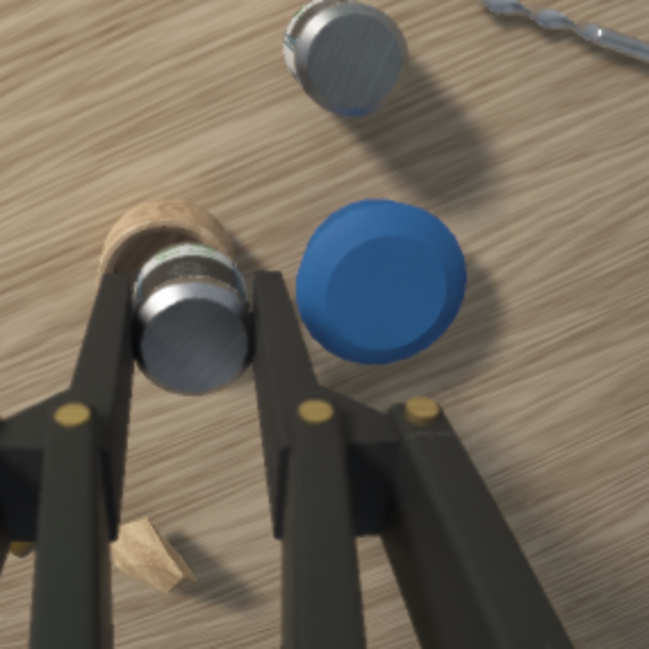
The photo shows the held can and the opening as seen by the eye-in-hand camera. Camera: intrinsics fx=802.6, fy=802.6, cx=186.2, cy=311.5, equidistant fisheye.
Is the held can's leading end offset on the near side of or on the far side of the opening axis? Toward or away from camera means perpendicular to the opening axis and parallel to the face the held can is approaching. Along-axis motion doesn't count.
near side
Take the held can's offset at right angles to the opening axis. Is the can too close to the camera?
Yes.
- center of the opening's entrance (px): (167, 286)
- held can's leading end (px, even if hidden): (189, 291)
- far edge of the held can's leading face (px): (188, 332)
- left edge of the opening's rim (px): (111, 285)
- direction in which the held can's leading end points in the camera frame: [-0.03, -0.41, 0.91]
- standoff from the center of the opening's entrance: 14.3 mm
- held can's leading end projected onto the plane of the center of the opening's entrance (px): (189, 264)
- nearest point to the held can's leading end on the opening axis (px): (165, 314)
